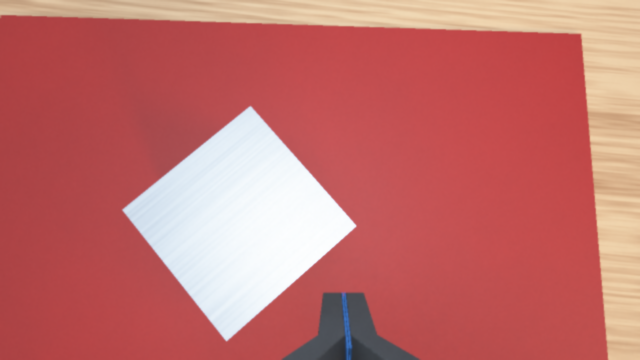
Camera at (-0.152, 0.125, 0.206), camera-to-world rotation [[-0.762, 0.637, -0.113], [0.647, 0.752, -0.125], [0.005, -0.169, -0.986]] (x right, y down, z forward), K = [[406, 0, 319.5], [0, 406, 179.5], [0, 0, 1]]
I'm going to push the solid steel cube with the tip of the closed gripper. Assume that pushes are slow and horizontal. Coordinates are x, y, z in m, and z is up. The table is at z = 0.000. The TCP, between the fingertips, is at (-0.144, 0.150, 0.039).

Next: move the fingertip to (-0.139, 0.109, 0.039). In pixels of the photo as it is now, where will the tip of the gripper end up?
(268, 238)

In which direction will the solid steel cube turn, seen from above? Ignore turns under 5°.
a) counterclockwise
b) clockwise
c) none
c
